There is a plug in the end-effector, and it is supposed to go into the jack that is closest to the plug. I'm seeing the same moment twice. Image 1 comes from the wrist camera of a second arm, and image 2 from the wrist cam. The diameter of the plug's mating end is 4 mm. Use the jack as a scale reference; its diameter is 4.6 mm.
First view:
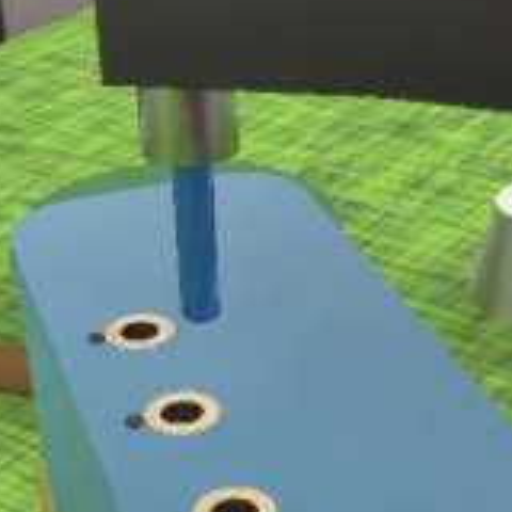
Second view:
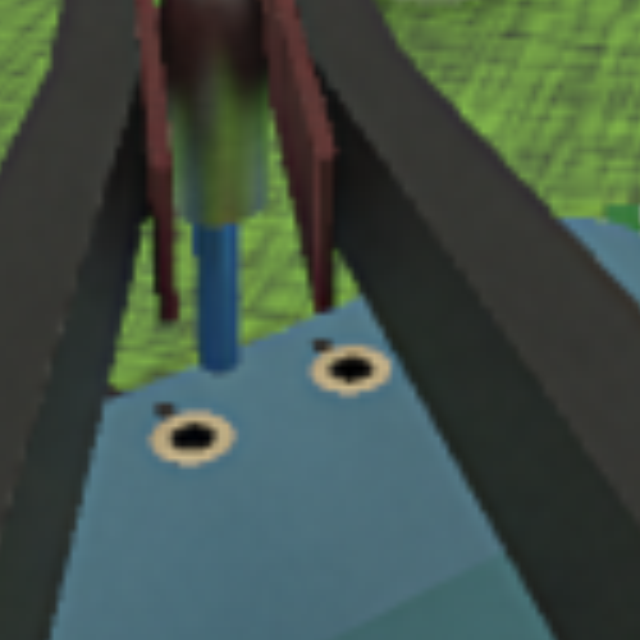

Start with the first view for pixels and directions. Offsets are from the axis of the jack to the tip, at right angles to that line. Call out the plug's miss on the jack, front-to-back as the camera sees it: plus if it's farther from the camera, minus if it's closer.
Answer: +2.4 mm
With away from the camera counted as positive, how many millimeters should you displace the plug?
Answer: -2.4 mm
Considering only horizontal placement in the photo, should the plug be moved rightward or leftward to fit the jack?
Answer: It should be moved leftward.
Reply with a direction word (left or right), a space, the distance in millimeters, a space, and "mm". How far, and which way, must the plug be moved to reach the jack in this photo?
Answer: left 2.7 mm
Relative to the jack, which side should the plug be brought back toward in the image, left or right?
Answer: Left
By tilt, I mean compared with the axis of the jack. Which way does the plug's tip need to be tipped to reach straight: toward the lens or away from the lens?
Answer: Away from the lens, by 2°.
